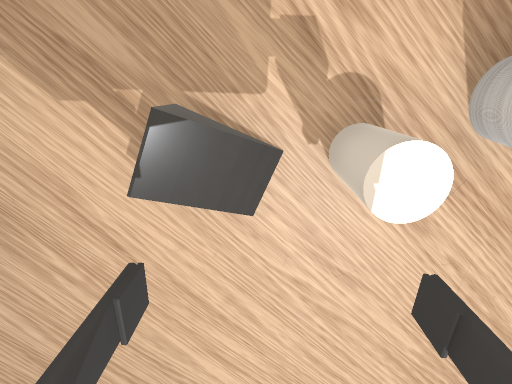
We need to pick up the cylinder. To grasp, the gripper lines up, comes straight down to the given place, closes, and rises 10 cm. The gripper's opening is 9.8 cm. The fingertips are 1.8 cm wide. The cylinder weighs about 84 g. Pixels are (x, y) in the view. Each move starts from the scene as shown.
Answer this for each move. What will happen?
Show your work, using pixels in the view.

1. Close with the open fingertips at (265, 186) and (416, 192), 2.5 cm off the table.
Way in: clear.
The fingers overlap it by 4.5 cm from their tips.
They meet a corner or a slope.
That's too steep for friction to hold.
Answer: It slips out as the fingers close.

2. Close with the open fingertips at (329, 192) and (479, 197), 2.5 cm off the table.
Way in: clear.
The fingers overlap it by 4.5 cm from their tips.
They only catch its edge, so the first finger pushes it aside.
Answer: A finger catches its edge, and pushes it aside.

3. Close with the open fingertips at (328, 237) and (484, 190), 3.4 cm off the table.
Way in: clear.
Between the pads: nothing. They close 0.8 cm to the side of it.
Answer: The fingers miss it, and close on air.
